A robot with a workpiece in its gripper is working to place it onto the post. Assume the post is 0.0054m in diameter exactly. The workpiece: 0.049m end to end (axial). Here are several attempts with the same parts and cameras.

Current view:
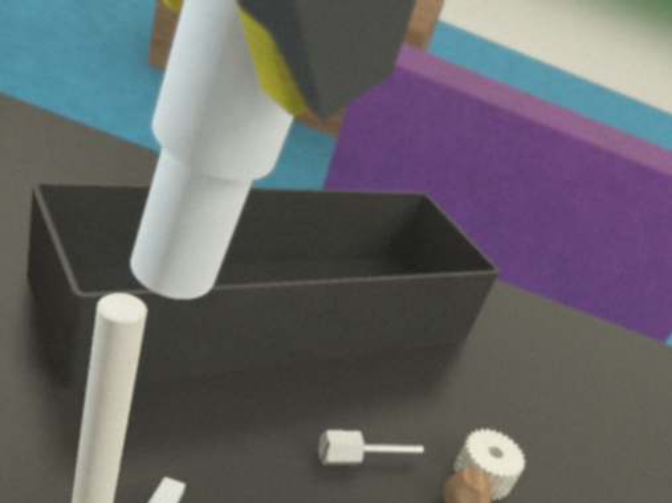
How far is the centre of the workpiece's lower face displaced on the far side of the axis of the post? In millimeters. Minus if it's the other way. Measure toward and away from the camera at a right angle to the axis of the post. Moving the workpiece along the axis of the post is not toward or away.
+6

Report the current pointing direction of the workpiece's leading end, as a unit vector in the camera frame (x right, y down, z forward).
[-0.43, 0.68, 0.59]

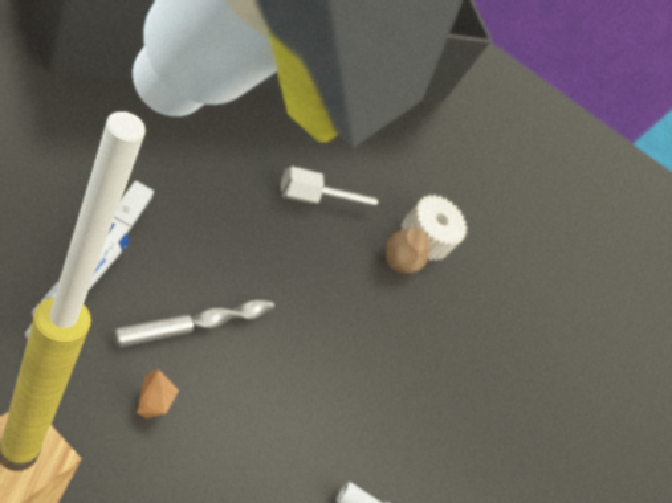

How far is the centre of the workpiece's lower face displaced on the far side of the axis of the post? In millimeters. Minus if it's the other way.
-1

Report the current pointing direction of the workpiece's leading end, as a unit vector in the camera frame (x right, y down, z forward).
[-0.48, -0.07, 0.87]

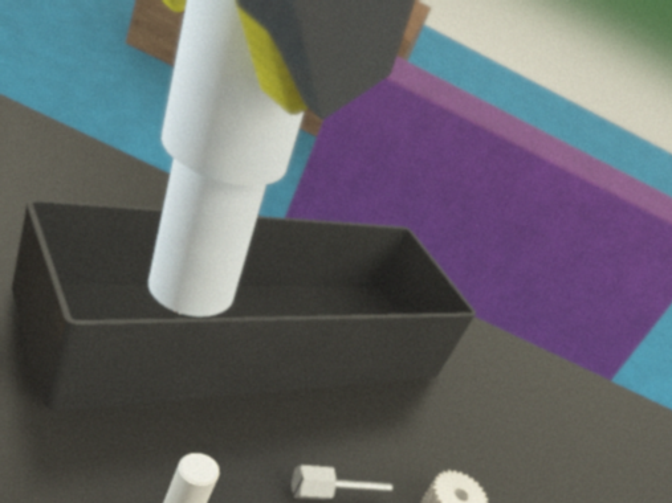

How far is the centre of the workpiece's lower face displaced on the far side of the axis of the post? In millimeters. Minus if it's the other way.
+7

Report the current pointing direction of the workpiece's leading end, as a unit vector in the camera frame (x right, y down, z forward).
[-0.36, 0.75, 0.56]

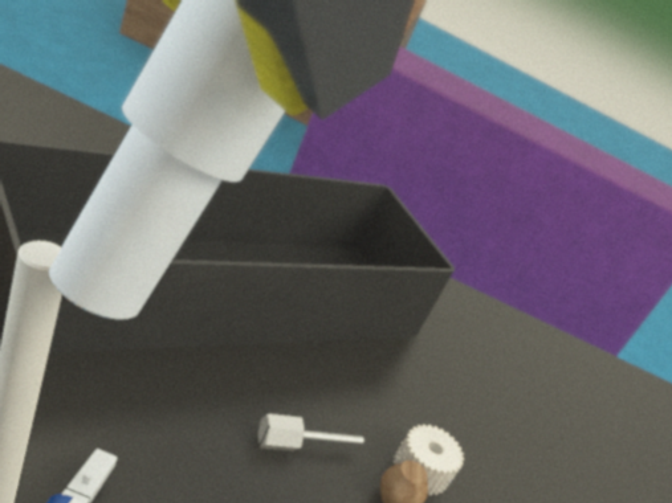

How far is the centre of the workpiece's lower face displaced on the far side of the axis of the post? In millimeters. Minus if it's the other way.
-8

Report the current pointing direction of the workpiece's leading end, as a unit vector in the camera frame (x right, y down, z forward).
[-0.58, 0.77, 0.27]

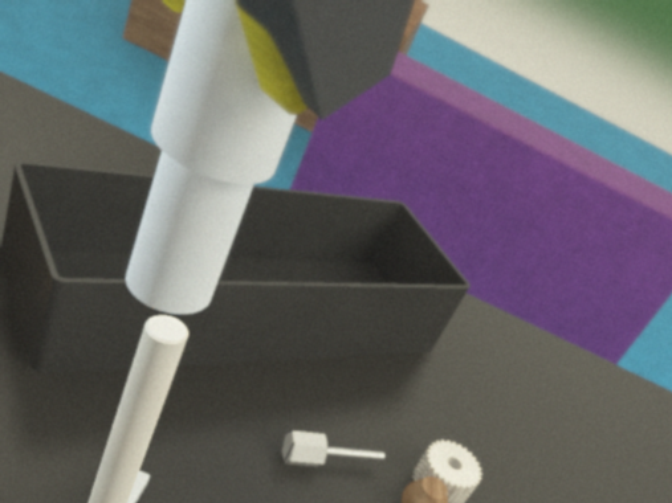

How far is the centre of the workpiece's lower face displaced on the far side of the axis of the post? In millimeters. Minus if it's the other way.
-2

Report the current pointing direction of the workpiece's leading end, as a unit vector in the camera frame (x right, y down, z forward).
[-0.43, 0.74, 0.52]
